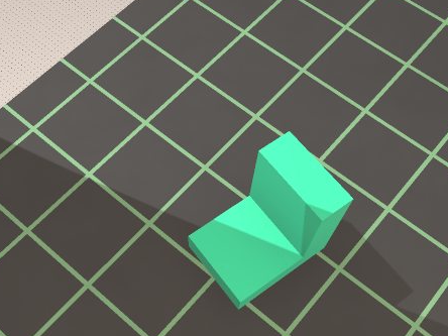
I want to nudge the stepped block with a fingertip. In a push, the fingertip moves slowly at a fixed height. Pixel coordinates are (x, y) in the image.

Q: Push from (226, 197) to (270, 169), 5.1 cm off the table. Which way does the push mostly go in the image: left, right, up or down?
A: right

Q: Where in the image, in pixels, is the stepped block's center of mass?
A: (276, 219)

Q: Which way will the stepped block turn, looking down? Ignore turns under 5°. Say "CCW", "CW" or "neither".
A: CW
